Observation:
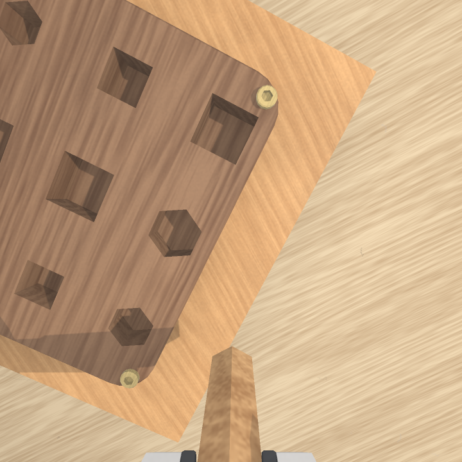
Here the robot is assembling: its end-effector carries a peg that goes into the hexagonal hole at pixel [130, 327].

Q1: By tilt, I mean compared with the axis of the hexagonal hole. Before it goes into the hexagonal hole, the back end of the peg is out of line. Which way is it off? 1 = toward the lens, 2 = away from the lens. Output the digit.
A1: 2
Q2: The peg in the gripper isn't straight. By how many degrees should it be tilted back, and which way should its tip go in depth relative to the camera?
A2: 2°, tip away from the camera
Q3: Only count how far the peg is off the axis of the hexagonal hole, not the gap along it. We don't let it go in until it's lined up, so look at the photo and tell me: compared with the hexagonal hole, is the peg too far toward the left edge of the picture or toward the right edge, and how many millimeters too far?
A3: Toward the right edge, 31.8 mm
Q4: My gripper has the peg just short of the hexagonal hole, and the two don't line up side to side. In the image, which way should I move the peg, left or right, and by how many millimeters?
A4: Left, 31.8 mm
